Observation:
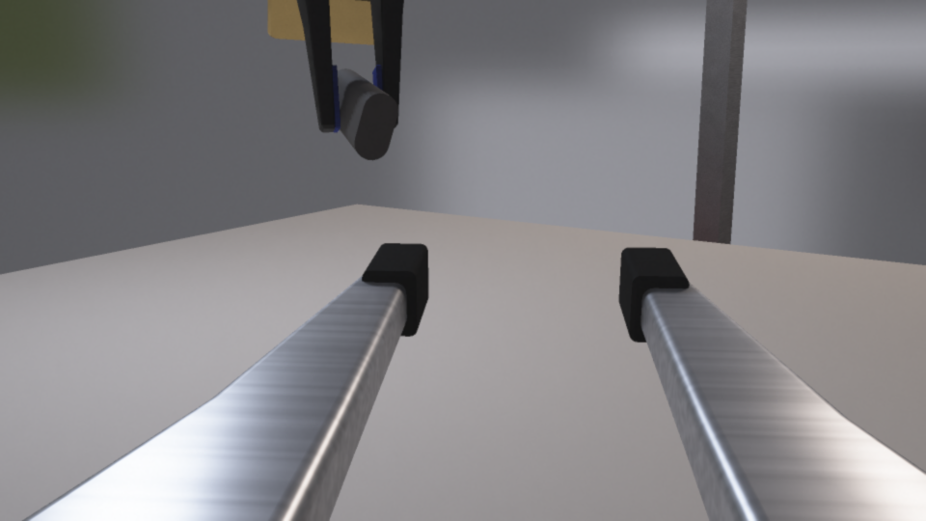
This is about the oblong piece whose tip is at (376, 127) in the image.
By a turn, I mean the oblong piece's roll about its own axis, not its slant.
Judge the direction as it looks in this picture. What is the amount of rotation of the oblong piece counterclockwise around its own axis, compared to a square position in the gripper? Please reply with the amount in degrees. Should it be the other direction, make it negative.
-16.3
